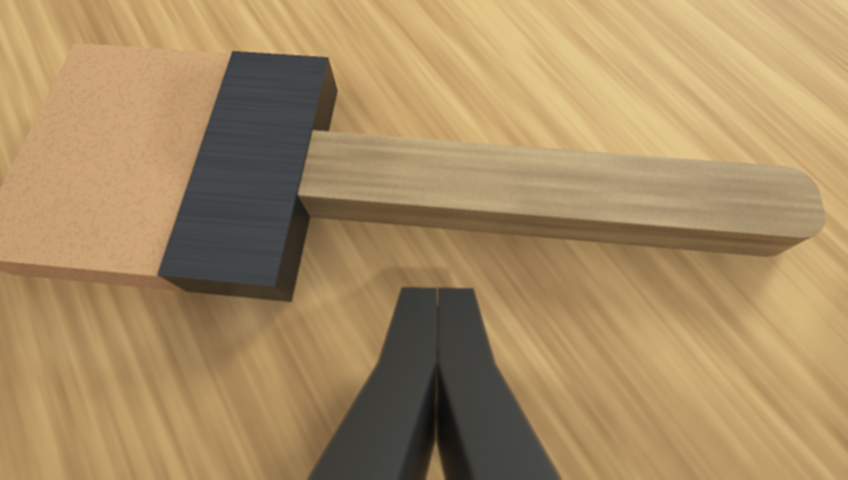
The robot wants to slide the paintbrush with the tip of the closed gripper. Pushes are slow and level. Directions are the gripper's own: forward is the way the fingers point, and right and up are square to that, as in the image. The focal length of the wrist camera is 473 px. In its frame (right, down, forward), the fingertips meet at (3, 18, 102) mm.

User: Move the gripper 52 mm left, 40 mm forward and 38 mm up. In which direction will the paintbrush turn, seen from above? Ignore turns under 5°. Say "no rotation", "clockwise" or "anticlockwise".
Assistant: no rotation

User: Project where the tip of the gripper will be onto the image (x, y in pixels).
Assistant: (240, 115)

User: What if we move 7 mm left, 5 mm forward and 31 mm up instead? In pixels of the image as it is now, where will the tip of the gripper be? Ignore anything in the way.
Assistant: (404, 177)
